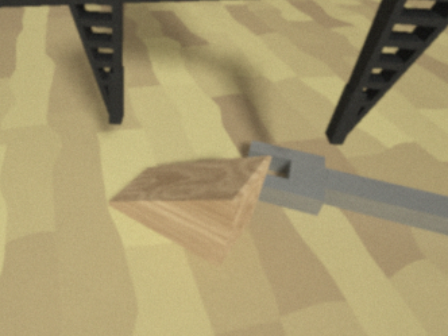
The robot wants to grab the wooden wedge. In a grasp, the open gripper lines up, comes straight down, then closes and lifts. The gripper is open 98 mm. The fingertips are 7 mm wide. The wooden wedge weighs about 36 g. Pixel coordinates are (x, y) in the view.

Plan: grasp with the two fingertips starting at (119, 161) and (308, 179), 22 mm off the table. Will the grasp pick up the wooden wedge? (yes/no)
no
